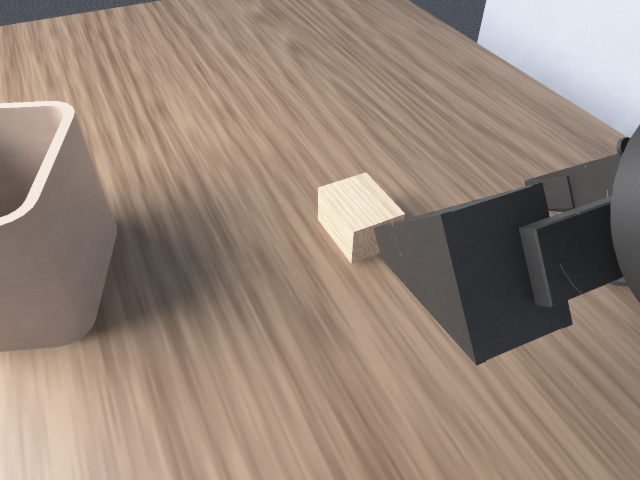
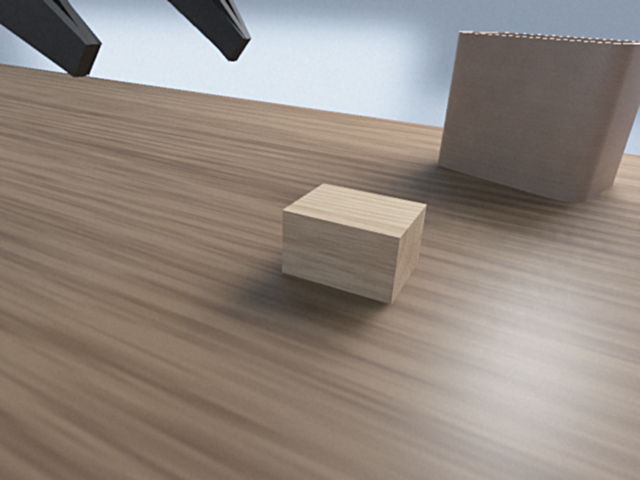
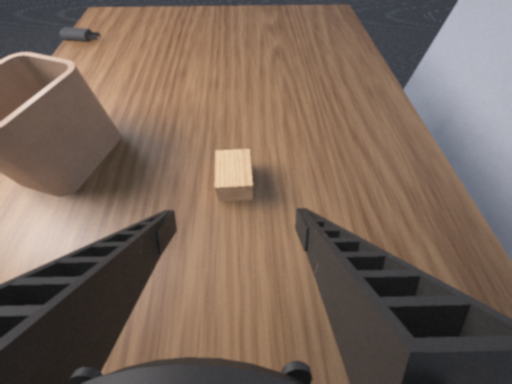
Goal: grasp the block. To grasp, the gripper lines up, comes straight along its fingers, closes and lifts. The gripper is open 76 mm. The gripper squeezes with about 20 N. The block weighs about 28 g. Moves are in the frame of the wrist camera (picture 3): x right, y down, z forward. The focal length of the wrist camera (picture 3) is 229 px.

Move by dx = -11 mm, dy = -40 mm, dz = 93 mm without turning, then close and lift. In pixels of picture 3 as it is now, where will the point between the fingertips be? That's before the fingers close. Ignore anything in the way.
(233, 170)

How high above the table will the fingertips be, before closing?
20 mm

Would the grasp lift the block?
Yes

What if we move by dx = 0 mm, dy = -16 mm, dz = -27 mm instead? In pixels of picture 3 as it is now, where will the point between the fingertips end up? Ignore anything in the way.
(231, 195)

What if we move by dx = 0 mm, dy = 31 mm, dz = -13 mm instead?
(234, 275)

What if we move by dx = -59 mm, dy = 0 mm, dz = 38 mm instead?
(166, 213)

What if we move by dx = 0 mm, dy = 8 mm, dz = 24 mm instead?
(238, 226)
